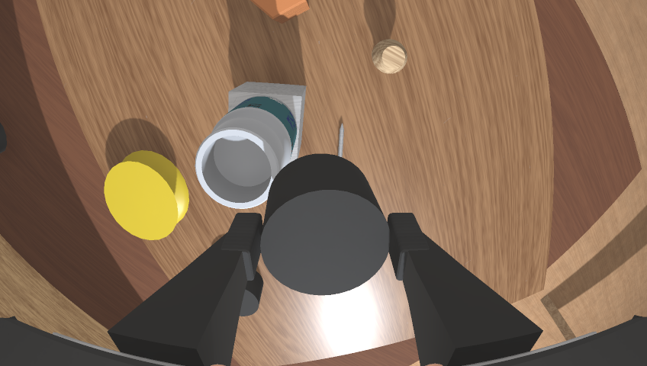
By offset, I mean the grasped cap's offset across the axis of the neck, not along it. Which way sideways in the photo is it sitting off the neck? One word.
right

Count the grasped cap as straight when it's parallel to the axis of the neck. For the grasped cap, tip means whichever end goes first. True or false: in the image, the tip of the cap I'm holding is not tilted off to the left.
False
